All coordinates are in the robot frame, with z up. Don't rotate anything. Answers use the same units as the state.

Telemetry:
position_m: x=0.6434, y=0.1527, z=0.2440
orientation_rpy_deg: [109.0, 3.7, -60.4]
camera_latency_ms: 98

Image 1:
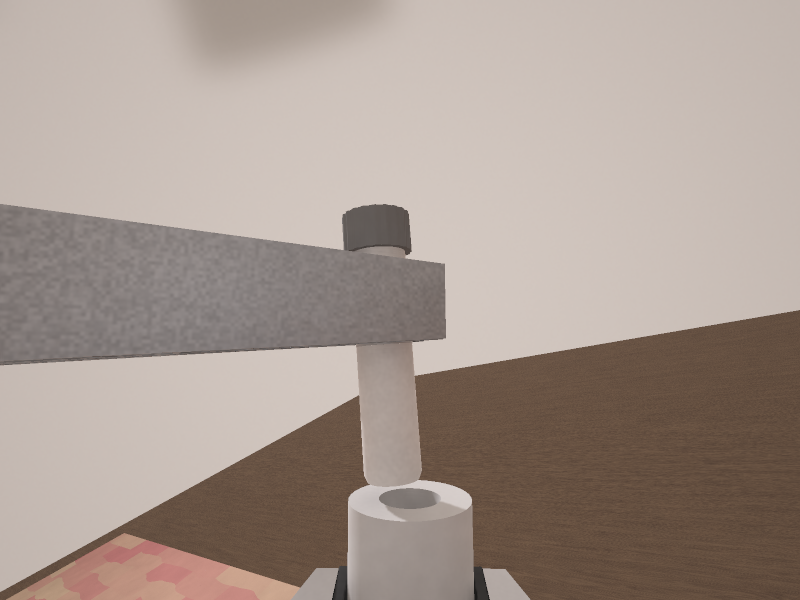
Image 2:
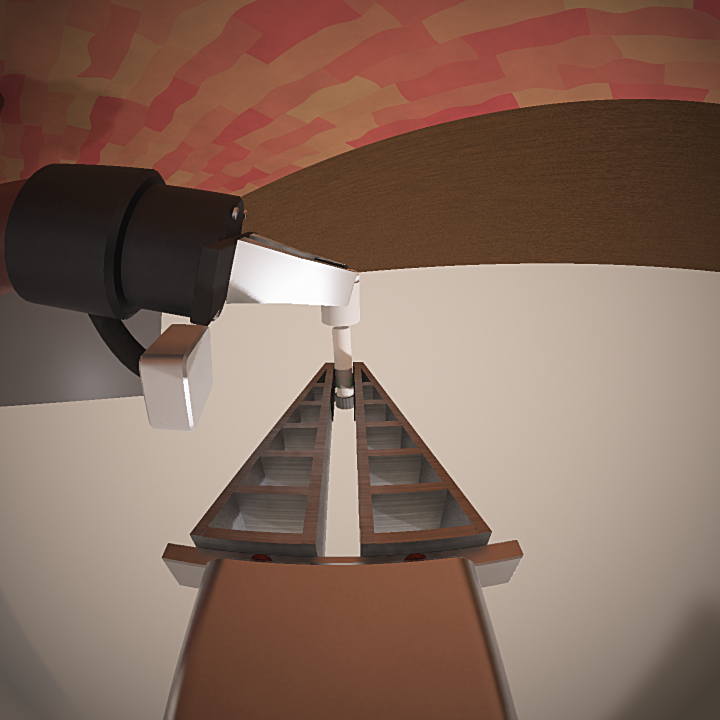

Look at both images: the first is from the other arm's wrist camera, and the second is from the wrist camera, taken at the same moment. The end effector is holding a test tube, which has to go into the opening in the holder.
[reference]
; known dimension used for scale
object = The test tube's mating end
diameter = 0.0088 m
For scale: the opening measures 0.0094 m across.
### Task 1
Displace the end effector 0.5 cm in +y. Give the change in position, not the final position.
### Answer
x=0.0000, y=0.0050, z=0.0000
